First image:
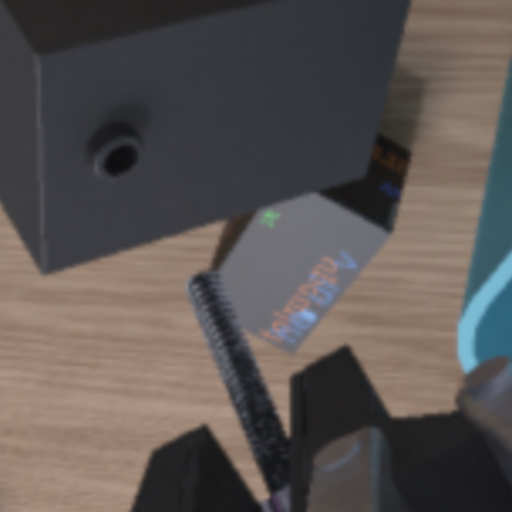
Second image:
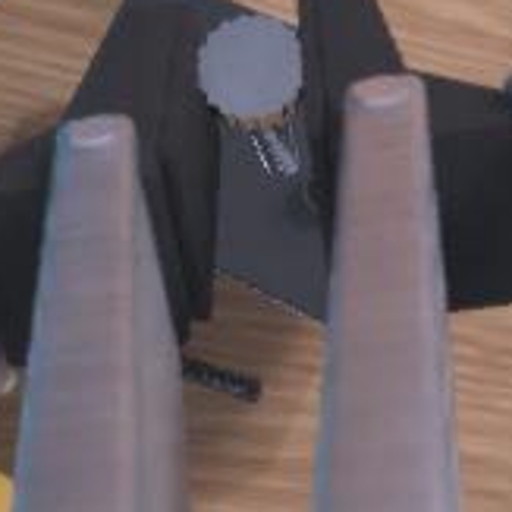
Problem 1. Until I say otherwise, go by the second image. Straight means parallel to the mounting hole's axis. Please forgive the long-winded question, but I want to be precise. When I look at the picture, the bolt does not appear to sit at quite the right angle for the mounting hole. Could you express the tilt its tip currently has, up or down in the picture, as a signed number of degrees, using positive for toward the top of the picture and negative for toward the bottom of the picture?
-2°
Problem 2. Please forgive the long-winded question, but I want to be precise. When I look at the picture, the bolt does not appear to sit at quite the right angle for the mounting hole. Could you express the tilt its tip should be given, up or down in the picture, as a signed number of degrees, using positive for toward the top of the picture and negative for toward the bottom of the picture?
+2°
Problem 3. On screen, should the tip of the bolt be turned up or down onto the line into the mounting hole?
up
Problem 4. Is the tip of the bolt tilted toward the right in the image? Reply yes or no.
no
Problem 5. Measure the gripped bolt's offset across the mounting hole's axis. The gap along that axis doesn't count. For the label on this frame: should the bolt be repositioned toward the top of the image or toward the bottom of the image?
Top
